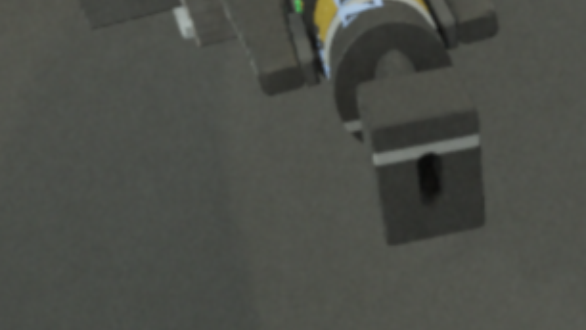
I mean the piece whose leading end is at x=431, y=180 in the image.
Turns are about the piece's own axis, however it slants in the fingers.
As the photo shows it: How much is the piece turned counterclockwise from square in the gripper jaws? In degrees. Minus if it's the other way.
-5

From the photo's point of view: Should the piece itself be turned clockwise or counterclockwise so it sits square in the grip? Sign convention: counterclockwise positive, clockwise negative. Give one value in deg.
5

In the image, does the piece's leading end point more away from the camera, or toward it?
Toward

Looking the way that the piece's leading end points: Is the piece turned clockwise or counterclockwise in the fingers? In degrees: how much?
5 degrees counterclockwise
